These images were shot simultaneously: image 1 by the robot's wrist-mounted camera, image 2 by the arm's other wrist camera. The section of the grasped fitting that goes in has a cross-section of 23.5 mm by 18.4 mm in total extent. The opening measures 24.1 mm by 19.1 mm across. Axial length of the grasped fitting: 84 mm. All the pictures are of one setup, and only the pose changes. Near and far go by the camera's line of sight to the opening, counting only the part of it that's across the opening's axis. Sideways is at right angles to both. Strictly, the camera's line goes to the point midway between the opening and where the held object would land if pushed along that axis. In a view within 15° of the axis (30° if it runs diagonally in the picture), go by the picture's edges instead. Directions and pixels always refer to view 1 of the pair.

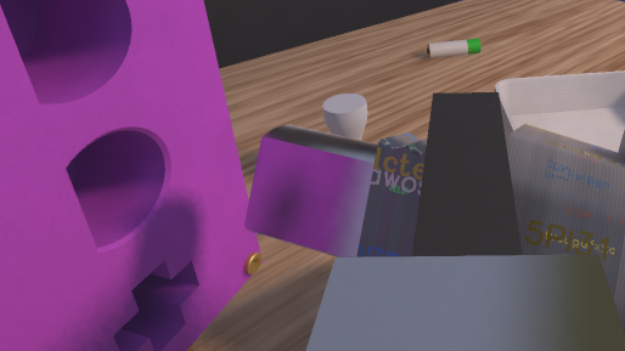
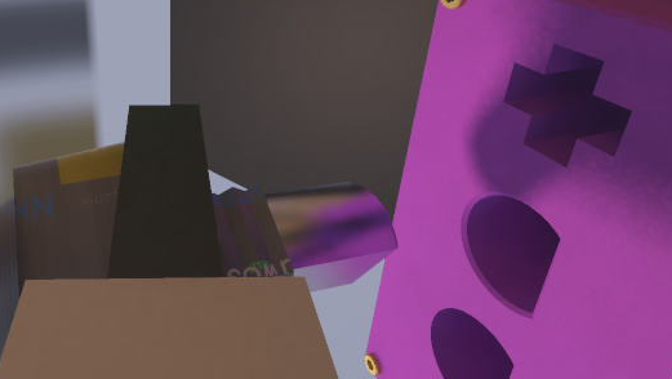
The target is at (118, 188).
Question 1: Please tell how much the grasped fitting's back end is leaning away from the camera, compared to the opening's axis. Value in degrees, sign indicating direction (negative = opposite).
+3
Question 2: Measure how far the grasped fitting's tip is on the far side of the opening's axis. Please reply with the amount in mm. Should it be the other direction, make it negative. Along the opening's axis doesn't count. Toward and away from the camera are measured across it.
+9.8
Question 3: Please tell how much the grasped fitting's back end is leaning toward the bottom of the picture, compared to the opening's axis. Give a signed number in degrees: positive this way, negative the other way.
+3
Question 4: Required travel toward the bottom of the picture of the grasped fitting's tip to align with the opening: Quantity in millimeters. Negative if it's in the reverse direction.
+8.6

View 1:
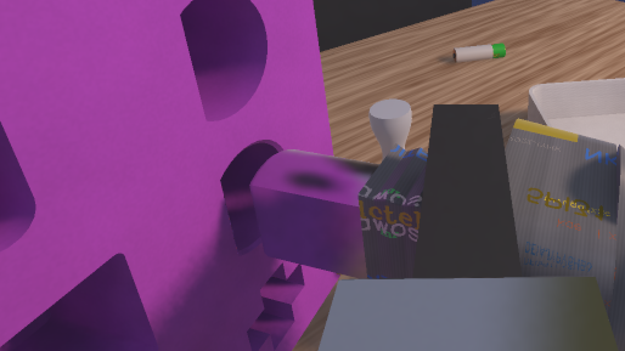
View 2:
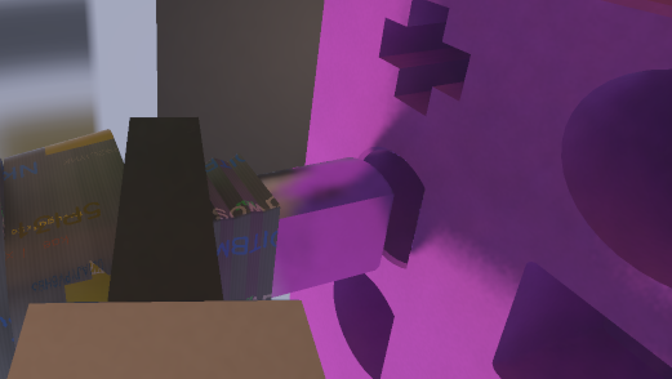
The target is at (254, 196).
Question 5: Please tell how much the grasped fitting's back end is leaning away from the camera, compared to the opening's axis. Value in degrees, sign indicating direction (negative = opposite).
0
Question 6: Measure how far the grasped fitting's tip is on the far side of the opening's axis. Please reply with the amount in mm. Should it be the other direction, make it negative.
0.0
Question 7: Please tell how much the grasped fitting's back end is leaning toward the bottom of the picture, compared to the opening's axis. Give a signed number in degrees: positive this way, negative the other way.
0
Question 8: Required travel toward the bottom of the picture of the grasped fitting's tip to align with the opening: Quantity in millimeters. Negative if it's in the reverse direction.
0.0
